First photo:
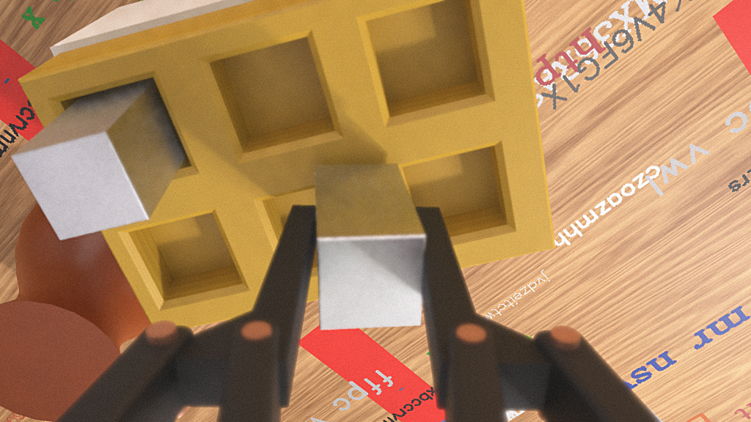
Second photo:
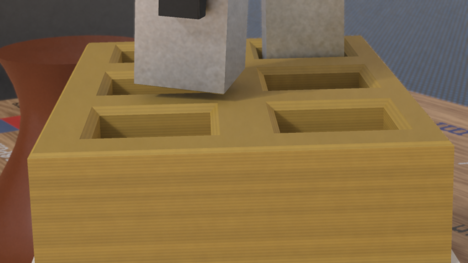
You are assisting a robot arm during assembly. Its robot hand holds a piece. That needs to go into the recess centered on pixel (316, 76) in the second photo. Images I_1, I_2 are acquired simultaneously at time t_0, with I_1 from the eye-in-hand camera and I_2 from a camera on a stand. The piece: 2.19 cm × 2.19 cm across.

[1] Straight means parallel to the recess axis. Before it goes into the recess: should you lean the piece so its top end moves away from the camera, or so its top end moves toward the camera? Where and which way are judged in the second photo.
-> away
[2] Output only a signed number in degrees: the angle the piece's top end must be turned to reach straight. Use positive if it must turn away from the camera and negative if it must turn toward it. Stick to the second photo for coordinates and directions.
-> 5.2
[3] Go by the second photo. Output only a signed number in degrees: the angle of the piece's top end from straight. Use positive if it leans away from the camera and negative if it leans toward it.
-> -5.2
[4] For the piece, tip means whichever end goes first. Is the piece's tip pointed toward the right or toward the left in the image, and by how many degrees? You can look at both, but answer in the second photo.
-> Toward the left, 3.8°
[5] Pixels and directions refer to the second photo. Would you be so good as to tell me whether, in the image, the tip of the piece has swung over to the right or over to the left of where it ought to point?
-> It has swung 3.8° over to the left.
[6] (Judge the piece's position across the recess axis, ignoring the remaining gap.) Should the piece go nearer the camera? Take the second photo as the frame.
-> No
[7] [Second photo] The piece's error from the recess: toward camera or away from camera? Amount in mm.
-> Toward camera, 14.9 mm.
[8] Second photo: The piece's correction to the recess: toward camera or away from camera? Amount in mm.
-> Away from camera, 14.9 mm.
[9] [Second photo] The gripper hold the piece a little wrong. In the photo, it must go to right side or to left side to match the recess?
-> Right side
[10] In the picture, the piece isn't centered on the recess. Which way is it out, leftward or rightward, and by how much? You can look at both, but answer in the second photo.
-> Leftward, 31.3 mm
